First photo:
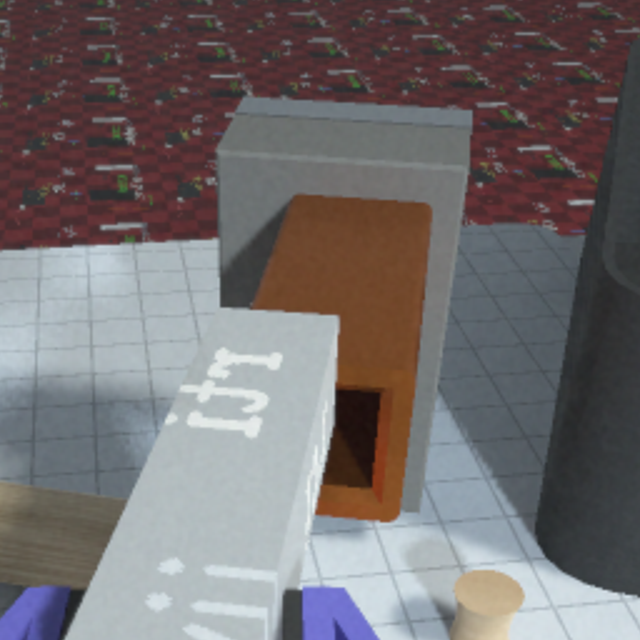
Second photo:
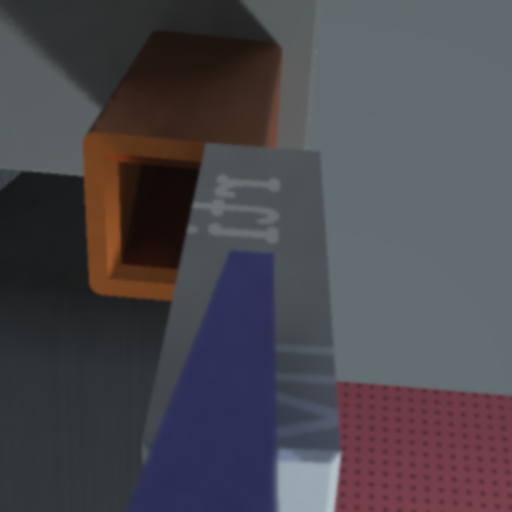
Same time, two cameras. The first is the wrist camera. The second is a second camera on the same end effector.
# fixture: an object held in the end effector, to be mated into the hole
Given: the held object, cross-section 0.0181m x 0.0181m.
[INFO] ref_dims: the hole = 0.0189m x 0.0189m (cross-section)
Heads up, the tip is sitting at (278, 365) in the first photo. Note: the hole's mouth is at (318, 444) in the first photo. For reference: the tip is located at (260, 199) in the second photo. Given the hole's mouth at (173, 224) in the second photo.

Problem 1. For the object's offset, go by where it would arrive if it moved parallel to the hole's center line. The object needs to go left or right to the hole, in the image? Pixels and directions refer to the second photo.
Left
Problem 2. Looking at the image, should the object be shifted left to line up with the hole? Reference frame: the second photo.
Yes
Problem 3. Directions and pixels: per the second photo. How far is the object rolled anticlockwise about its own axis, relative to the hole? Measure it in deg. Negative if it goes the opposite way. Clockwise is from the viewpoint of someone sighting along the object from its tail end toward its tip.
+1
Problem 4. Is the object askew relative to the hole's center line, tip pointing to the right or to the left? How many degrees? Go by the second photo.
2 deg left
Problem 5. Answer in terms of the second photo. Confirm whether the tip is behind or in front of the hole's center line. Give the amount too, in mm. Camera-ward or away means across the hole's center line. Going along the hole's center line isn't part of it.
9.4 mm in front
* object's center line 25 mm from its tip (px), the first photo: (250, 451)
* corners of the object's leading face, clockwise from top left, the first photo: (224, 310), (333, 318), (328, 417), (227, 408)
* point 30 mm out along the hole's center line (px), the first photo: (293, 560)
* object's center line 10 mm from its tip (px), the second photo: (259, 223)
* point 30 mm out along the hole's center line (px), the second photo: (144, 309)
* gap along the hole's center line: 1.6 mm
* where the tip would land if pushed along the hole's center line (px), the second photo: (261, 195)
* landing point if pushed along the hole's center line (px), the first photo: (279, 360)
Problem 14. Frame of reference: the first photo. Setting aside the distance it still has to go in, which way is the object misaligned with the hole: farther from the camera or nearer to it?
Nearer
